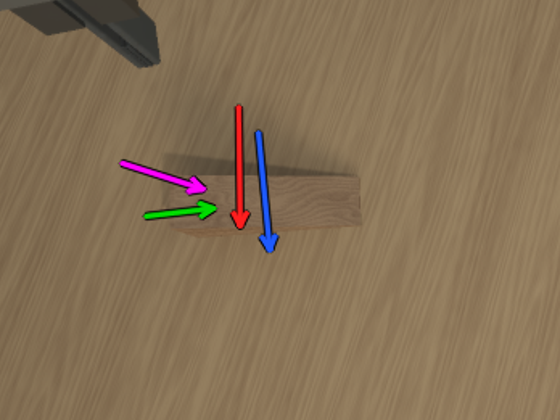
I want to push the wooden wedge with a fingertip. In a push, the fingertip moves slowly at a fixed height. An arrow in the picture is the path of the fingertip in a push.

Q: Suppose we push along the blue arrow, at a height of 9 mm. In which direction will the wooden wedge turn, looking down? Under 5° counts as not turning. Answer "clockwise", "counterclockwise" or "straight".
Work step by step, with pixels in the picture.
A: The push goes from (258, 132) to (269, 249).
In the picture, it goes mostly down.
The center of mass is at (248, 205).
The push's line passes right of the center of mass.
Pushing down, right of the center of mass, turns it clockwise.
Answer: clockwise
